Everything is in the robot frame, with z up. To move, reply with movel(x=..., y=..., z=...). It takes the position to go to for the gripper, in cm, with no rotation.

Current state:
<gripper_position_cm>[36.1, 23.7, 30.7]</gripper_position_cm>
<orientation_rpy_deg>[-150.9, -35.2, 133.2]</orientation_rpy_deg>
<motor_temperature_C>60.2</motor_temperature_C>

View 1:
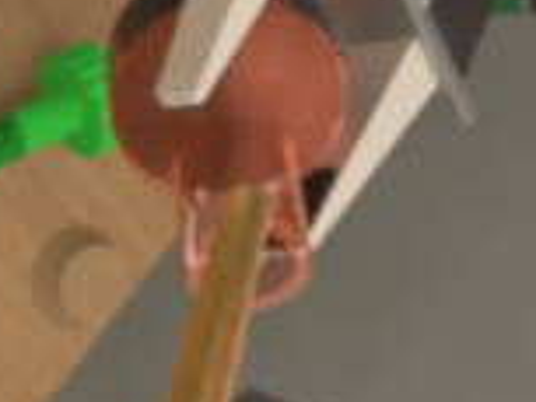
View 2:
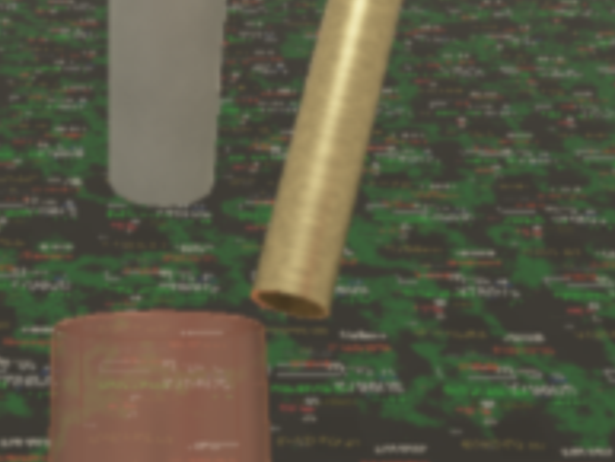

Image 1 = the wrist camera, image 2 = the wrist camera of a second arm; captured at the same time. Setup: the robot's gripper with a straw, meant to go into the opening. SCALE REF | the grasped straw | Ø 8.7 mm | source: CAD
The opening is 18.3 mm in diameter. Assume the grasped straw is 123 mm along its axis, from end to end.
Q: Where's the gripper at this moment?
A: [36.1, 23.7, 30.7]
